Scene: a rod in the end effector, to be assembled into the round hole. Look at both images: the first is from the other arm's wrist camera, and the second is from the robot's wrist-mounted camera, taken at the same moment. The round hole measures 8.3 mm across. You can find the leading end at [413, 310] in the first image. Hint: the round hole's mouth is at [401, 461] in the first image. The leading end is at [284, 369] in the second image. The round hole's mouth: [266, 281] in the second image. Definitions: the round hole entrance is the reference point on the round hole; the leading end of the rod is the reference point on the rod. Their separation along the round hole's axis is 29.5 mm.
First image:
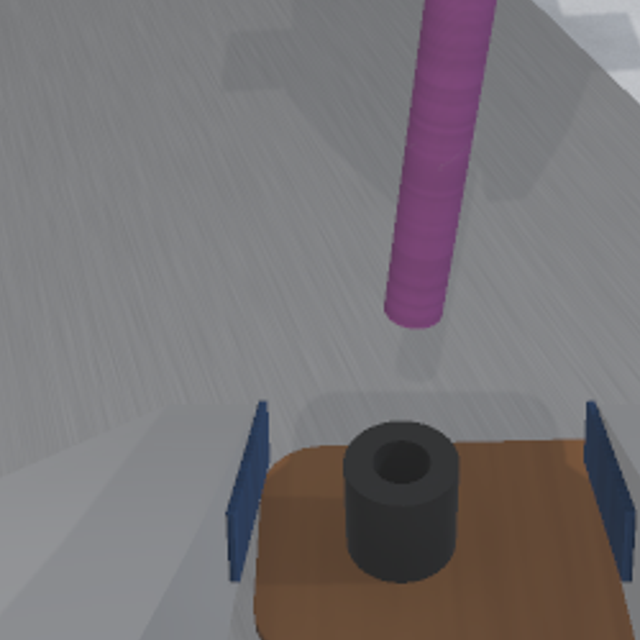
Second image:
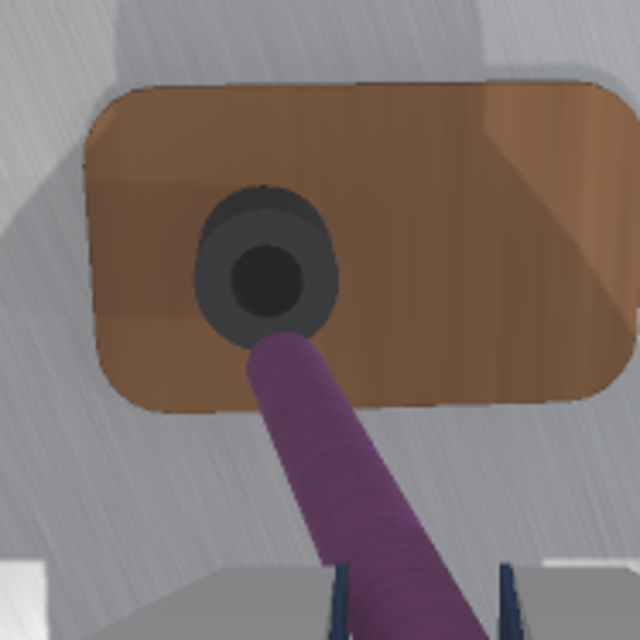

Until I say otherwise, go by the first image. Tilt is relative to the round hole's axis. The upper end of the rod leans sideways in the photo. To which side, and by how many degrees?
Right, 6°
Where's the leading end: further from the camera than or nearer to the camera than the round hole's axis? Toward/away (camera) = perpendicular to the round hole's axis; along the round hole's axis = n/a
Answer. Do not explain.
Nearer
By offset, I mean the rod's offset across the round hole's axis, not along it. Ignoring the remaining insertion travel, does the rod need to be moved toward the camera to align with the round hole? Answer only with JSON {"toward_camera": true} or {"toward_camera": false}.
{"toward_camera": false}
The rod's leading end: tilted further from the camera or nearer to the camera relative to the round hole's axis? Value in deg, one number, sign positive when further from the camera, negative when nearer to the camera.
0
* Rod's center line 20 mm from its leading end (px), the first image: [433, 174]
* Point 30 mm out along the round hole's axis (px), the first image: [402, 296]
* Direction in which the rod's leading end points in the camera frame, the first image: [-0.12, 0.76, 0.64]
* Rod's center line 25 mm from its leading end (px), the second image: [324, 451]
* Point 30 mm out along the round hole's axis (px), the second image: [270, 350]
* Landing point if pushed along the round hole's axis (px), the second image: [278, 299]
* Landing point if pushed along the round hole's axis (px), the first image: [411, 472]
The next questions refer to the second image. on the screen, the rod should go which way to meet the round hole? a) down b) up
b
